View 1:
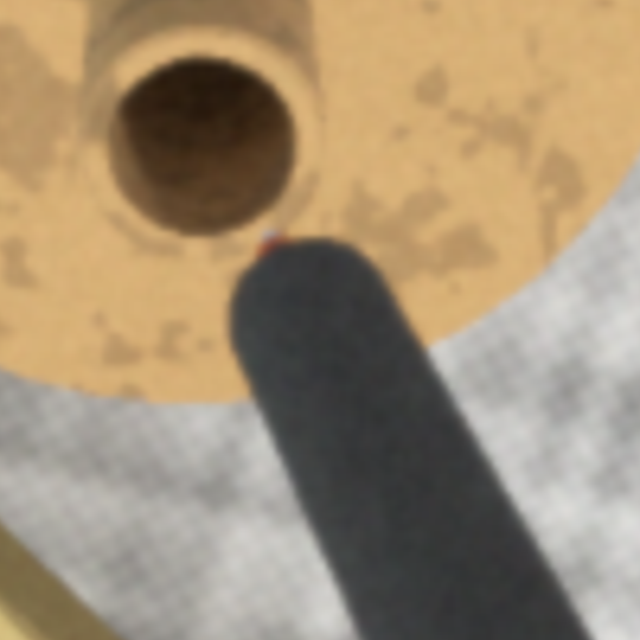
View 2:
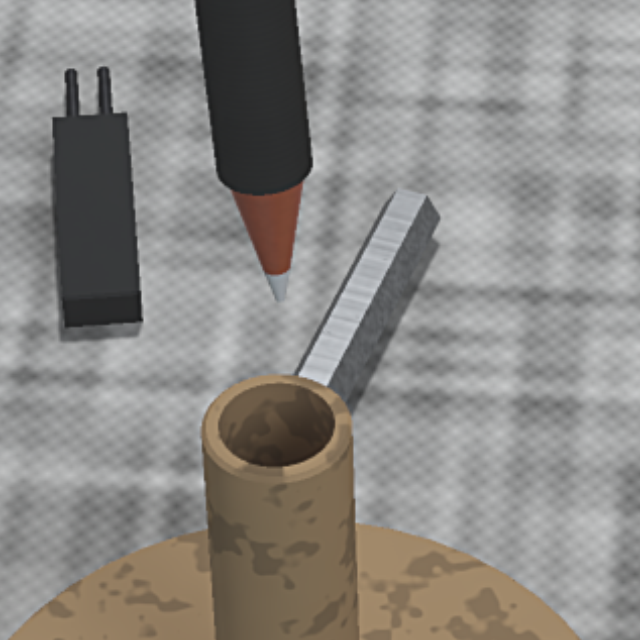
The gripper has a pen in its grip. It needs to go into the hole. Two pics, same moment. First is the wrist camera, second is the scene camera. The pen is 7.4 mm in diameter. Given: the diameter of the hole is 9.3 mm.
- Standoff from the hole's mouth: 10.8 mm
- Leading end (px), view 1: (269, 238)
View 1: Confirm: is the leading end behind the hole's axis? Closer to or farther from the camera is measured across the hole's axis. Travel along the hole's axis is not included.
Yes
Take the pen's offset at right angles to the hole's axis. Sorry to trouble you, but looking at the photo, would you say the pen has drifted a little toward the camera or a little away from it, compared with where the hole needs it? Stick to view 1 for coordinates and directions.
away
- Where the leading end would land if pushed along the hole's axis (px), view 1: (265, 168)
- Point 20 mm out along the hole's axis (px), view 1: (205, 278)
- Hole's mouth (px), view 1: (202, 146)
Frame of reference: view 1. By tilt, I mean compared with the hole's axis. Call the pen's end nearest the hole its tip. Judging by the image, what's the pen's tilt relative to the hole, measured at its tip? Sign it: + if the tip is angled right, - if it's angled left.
-6.7°
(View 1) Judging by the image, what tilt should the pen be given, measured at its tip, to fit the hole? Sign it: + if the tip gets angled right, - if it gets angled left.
6.7°
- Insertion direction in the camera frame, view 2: [0.01, 0.70, 0.72]
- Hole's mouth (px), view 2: (276, 424)
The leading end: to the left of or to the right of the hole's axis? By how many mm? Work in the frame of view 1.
3.0 mm right
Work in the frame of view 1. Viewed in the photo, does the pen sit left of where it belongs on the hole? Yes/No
No
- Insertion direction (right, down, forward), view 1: [-0.14, -0.27, 0.95]
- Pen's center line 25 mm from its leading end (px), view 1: (352, 401)
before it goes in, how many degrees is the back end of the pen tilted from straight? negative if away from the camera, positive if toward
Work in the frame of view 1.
+2.1°
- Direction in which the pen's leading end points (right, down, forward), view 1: [-0.26, -0.22, 0.94]
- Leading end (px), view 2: (280, 299)
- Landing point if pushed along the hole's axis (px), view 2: (285, 396)
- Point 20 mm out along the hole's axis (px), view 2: (267, 242)
